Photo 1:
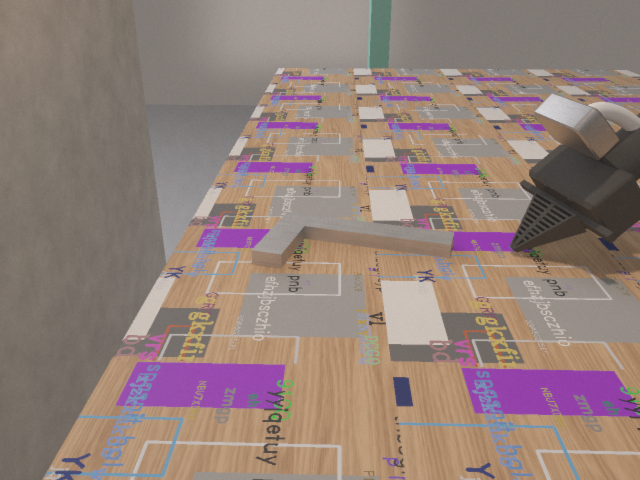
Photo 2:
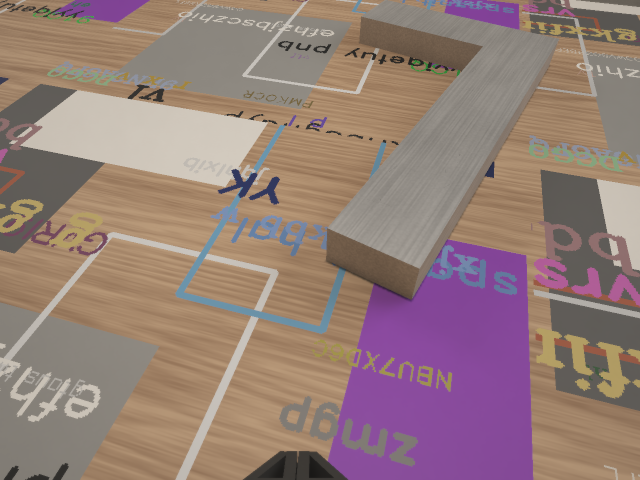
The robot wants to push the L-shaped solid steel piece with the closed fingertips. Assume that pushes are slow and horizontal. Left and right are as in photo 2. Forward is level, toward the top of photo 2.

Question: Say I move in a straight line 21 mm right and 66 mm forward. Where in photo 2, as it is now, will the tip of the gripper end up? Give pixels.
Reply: [377, 227]

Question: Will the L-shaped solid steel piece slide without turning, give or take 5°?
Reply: Yes.

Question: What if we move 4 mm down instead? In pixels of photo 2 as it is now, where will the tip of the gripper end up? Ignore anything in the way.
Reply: [298, 468]

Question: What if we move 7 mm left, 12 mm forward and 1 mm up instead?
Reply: [268, 399]

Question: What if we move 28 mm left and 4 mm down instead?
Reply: [159, 468]

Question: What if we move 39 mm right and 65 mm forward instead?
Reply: [436, 229]
